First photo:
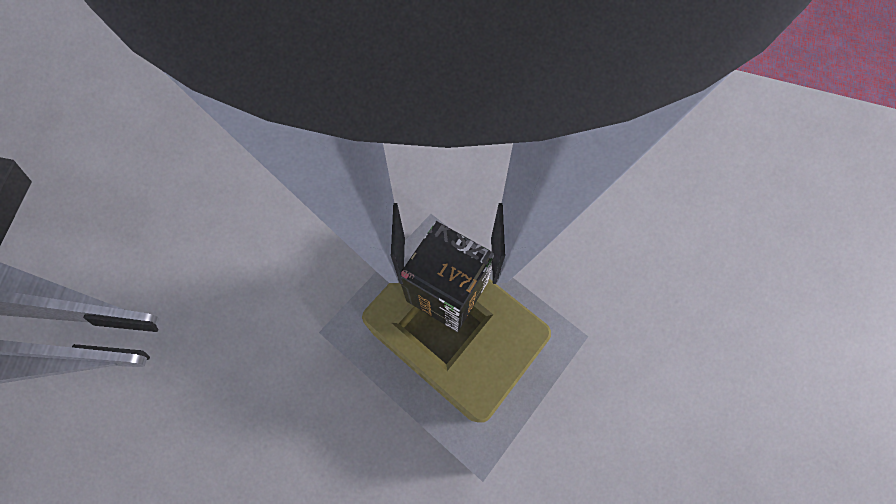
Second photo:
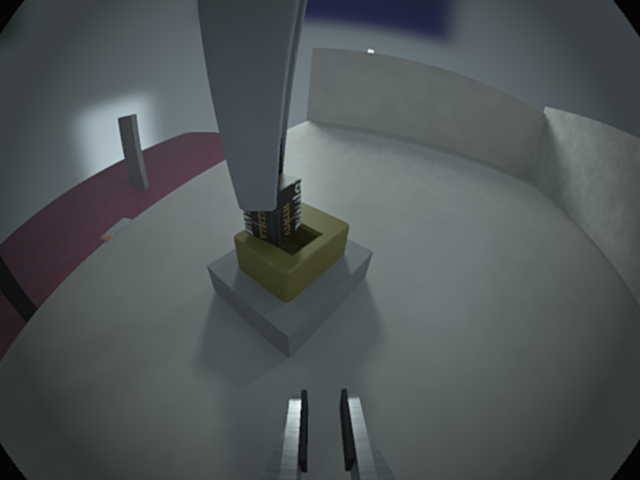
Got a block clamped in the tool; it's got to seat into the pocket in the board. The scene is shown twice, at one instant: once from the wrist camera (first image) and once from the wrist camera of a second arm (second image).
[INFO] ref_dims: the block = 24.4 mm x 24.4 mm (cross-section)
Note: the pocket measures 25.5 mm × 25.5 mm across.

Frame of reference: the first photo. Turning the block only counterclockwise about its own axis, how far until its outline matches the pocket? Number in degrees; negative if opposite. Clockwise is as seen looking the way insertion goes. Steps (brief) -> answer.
Across its bottom, its midline runs from (423, 277) to (472, 306)
Matched to the pocket, that would run from (425, 274) to (469, 310)
So it's rolled about 9° counterclockwise
So: -9
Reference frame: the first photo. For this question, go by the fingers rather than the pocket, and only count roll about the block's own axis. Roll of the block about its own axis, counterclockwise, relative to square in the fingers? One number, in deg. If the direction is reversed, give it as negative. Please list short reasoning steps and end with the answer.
Across its bottom, its midline runs from (423, 277) to (472, 306)
Square in the fingers, that would run from (418, 292) to (476, 292)
So it's rolled about 31° clockwise
So: -31
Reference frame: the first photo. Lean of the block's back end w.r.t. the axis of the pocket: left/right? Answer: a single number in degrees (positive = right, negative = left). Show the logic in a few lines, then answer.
Bottom at (447, 292)
30 mm back along its center line: (447, 267)
If it were straight, that would be at (449, 270)
The difference has a component of 2.0 px left
At about 2.86 px/mm, that's 2.0 / 2.86 = 0.7 mm
Its back end leans asin(0.7 / 30) = 1° that way, so its bottom points right
So: -1
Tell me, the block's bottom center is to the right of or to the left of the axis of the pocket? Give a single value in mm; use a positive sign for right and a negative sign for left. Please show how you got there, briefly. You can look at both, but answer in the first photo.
Bottom at (447, 292), pocket at (442, 318)
Gap along the axis ≈ 1.7 mm
Pushed straight in, it lands at (447, 293)
Its miss has a component of 4.6 px right
Scale that way ≈ 2.44 px/mm
Offset = 4.6 / 2.44 = 1.9 mm
So: +1.9
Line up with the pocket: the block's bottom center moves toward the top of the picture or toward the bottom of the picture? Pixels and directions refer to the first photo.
Down
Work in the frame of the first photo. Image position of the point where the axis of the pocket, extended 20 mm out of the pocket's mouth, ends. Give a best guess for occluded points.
(443, 307)
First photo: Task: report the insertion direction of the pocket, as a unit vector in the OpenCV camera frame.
[-0.02, 0.34, 0.94]
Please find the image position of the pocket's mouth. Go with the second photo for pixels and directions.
(290, 234)
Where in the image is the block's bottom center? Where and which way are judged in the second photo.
(273, 229)
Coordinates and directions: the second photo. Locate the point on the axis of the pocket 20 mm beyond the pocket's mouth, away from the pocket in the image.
(291, 206)
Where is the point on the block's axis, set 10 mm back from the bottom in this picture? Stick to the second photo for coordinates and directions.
(272, 216)
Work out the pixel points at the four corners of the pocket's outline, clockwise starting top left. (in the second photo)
(261, 234), (289, 218), (319, 234), (291, 253)
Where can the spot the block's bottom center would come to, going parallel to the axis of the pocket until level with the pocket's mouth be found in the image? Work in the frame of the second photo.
(273, 231)
